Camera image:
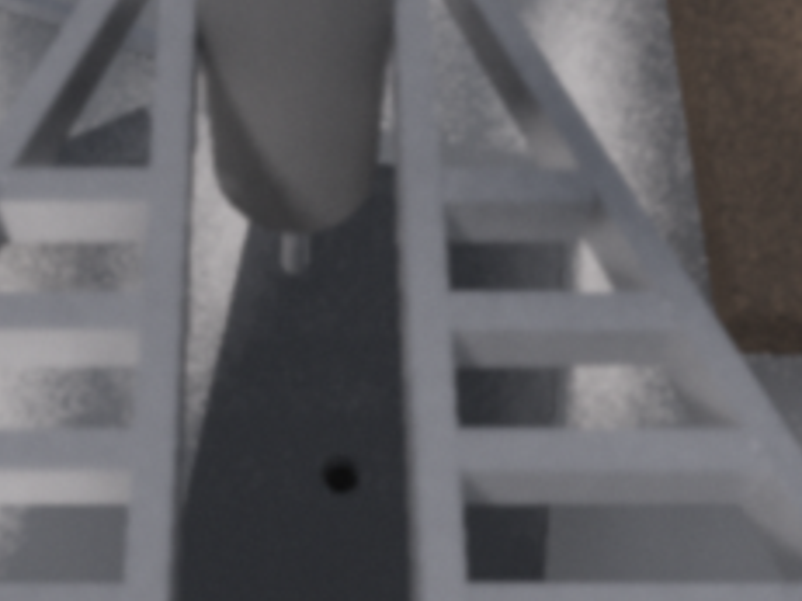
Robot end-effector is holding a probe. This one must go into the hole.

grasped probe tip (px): (295, 274)
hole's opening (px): (341, 474)
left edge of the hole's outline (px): (323, 475)
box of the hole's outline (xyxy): [323, 457, 358, 491]
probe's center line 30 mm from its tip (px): (295, 81)
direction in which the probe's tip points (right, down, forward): [0.00, 0.57, 0.82]
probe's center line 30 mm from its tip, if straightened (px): (277, 14)
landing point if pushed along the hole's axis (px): (310, 506)
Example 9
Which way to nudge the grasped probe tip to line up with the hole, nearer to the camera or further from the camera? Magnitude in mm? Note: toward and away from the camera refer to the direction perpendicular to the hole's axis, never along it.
further, 2.9 mm
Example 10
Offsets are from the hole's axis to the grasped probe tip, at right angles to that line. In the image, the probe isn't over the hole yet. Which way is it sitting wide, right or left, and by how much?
Left, 3.1 mm
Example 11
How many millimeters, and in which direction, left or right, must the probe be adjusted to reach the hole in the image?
3.1 mm, right
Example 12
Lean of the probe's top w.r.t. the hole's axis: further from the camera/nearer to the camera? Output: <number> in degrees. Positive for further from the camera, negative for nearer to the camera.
-9
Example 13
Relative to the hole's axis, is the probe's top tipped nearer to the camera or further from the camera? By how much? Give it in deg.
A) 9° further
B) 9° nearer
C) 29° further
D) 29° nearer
B
